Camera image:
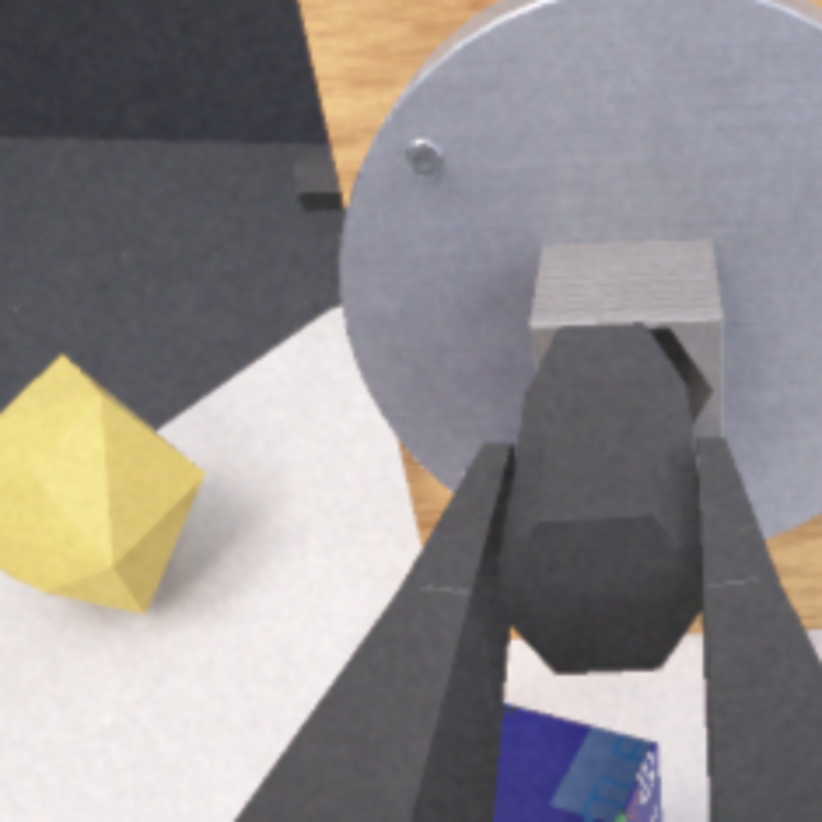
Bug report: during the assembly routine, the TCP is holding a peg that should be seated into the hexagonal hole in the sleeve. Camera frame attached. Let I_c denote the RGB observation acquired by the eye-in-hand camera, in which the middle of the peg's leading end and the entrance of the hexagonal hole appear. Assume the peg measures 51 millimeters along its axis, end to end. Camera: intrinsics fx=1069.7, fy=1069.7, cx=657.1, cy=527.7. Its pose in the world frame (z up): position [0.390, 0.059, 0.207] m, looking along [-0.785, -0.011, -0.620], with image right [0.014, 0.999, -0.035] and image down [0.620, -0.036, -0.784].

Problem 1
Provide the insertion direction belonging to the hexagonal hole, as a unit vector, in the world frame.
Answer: [-1.00, 0.00, 0.00]
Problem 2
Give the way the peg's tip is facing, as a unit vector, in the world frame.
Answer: [-1.00, -0.02, -0.09]
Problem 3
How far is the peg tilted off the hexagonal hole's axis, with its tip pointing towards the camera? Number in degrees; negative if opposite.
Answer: -5
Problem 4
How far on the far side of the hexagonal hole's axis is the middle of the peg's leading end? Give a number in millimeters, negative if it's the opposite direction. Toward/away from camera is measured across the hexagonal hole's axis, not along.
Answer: -2.4
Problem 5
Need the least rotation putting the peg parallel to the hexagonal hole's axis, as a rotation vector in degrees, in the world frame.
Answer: [0, 5, -1]
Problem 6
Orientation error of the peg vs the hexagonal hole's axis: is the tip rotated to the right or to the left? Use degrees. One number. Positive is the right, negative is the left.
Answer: -1
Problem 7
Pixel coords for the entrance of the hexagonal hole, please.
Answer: (630, 394)
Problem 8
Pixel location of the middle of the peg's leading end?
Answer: (605, 390)
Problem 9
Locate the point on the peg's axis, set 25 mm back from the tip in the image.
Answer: (604, 476)
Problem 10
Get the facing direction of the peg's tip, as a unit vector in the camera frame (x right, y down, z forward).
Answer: [-0.03, -0.55, 0.84]
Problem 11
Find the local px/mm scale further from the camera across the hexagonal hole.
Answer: 5.7
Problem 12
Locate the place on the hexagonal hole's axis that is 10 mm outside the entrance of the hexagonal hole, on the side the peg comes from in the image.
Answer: (629, 431)
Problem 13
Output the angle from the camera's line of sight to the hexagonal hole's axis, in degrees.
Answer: 31
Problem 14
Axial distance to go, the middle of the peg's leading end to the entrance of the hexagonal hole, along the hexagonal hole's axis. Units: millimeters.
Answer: 2.9 mm
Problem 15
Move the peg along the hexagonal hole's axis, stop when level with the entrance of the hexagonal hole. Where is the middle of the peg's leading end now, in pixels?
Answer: (606, 380)
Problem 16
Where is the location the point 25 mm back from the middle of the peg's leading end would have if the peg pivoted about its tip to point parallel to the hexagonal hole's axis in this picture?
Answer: (600, 491)
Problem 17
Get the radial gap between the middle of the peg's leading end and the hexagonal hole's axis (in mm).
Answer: 4.4
